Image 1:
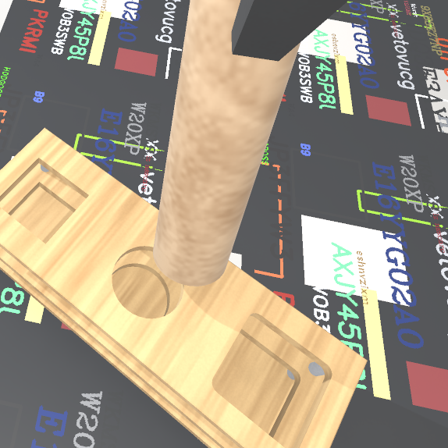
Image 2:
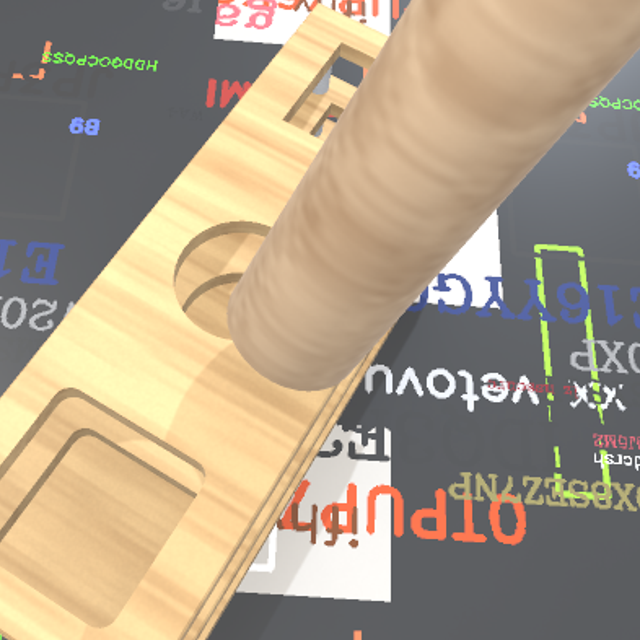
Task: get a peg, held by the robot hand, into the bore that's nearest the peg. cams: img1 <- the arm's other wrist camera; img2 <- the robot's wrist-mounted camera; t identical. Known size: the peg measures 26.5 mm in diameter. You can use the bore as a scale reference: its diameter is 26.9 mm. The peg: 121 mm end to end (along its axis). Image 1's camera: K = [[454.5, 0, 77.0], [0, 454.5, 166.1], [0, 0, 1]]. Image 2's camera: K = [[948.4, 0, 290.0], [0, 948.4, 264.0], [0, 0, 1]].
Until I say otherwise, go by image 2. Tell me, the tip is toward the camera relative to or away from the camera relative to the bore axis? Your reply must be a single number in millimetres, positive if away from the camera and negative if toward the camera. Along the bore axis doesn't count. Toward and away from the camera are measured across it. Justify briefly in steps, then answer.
Image 2: tip at (294, 327), bore at (241, 278)
Image 1: tip at (189, 255), bore at (148, 280)
Let g be the gap along the axis, d the offset away from image 2's camera, and s the offset to the right in image 2
s ≈ 10.8 mm
In image 2 it looks -8.5 mm out along the axis: 0.47 g + 0.88 d - 0.05 s = -8.5
In image 1 it looks 16.6 mm out along the axis: 0.33 g - 0.42 d + 0.84 s = 16.6
Solving: g = 6.7 mm, d = -12.6 mm
=> -12.6

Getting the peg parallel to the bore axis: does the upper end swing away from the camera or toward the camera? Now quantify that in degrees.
toward, 9°

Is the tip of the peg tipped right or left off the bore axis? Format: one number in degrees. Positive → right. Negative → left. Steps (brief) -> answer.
Tip at (294, 327)
50 mm back along its center line: (424, 152)
If it were straight, that would be at (318, 171)
The difference has a component of 107.2 px right
At about 7.02 px/mm, that's 107.2 / 7.02 = 15.3 mm
Its upper end leans asin(15.3 / 50) = 18° that way, so its tip points left
=> -18

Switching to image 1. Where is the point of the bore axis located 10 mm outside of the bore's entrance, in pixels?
(153, 273)

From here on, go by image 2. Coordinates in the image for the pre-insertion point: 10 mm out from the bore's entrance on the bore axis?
(242, 253)

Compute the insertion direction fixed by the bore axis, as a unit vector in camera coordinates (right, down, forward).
[-0.06, 0.49, 0.87]

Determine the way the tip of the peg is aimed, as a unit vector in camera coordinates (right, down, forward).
[-0.37, 0.56, 0.74]

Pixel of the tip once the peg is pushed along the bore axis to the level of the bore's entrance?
(292, 341)

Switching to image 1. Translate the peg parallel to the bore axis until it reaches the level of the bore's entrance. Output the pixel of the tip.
(184, 260)
